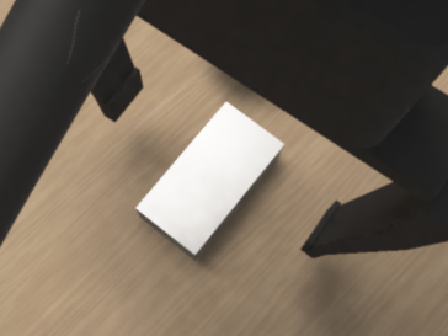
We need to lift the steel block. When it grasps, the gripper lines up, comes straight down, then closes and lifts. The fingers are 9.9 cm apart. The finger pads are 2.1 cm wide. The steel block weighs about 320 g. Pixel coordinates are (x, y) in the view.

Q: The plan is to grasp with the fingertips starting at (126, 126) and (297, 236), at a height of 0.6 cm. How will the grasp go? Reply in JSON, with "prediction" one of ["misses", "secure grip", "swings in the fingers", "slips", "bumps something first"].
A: {"prediction": "secure grip"}
